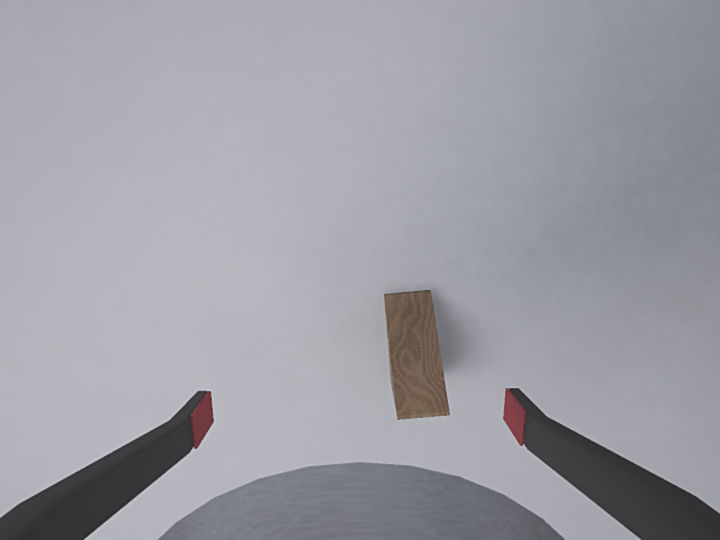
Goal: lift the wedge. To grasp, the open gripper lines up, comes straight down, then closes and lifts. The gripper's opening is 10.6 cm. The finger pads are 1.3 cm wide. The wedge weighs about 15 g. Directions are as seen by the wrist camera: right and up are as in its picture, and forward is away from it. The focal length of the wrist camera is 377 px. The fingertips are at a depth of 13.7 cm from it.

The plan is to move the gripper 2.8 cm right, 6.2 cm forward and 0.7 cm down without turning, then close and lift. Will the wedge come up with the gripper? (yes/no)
yes

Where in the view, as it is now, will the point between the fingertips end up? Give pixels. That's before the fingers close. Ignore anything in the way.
(412, 376)

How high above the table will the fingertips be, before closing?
1.1 cm

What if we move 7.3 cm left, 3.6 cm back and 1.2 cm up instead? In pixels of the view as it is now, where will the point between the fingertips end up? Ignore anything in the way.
(84, 408)

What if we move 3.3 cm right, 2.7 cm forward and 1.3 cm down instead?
(434, 413)
